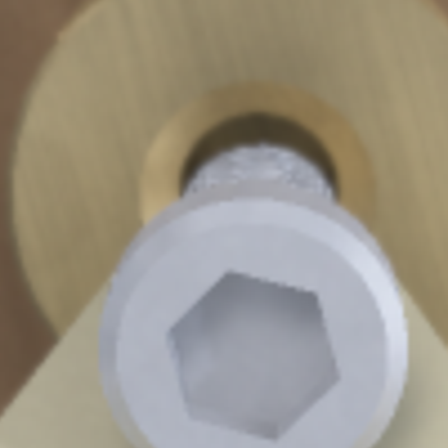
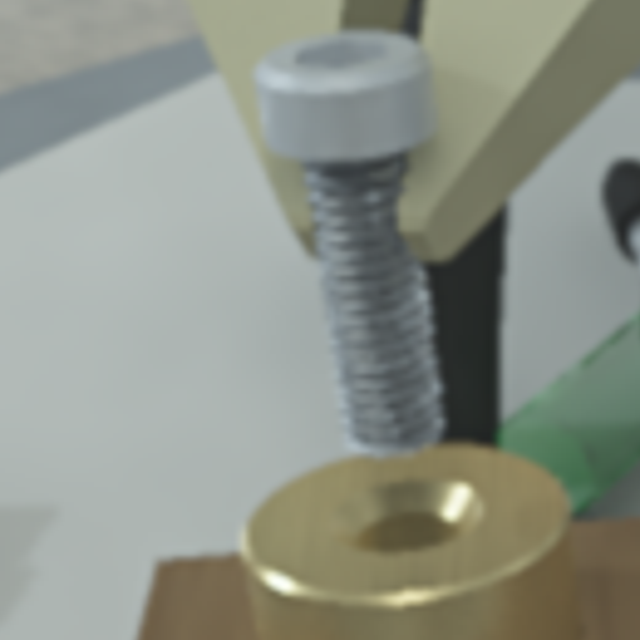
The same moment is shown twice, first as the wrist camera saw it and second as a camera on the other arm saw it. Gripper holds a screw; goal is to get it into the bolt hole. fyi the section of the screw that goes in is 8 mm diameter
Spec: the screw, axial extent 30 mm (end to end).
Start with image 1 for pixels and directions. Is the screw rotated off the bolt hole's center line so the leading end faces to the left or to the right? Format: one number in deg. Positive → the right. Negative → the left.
0
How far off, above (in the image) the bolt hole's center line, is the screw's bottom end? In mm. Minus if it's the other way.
0
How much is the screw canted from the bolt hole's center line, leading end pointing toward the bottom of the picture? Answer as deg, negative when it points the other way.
0
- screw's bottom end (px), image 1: [258, 222]
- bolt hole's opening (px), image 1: [258, 198]
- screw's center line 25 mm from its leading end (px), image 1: [253, 331]
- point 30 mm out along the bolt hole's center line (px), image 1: [256, 322]
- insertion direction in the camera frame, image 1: [-0.01, -0.22, 0.98]
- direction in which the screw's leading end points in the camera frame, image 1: [-0.01, -0.22, 0.98]
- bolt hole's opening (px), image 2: [405, 515]
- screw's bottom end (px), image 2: [394, 437]
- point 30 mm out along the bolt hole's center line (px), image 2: [352, 144]
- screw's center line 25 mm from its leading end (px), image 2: [350, 118]
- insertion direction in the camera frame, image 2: [0.05, 0.83, 0.56]
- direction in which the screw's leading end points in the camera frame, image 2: [0.05, 0.83, 0.56]
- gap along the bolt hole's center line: 7 mm
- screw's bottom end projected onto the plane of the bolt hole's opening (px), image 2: [405, 515]
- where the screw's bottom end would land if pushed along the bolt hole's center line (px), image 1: [258, 198]
